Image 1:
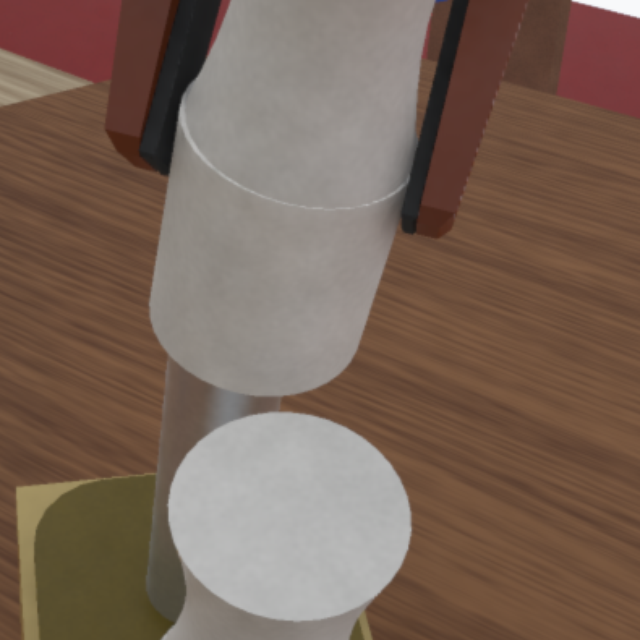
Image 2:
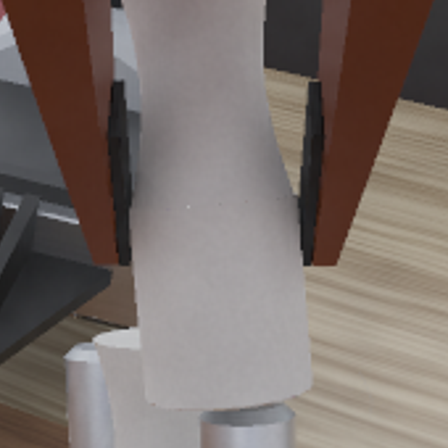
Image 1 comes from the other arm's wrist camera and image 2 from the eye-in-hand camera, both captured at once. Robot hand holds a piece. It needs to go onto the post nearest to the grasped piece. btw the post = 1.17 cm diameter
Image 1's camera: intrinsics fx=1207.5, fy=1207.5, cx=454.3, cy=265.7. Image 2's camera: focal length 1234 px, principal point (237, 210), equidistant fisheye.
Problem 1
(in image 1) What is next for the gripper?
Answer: Swing the piece's rear end 3° left, pivoting on its leading end. Move the piece 2.1 mm left. Then slide it straight on.
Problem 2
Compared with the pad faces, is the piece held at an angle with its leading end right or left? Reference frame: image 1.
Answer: left
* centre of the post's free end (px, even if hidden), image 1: (233, 321)
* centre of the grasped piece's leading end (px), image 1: (256, 316)
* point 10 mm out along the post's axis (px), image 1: (244, 245)
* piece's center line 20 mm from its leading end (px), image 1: (295, 156)
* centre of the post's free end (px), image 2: (247, 403)
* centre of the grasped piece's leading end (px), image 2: (229, 392)
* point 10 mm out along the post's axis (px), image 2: (244, 321)
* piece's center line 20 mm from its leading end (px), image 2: (214, 227)
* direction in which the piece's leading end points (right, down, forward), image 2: [0.09, 0.99, 0.06]
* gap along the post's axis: 1.4 mm
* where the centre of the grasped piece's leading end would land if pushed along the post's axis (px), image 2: (229, 403)
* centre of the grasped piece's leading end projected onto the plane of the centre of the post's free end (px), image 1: (255, 326)
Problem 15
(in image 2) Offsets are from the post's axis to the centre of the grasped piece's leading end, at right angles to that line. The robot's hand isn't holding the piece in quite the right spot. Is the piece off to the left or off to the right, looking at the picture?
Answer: It's off to the left.
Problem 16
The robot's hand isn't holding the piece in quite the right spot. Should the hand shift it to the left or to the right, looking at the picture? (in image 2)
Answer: It should shift it to the right.
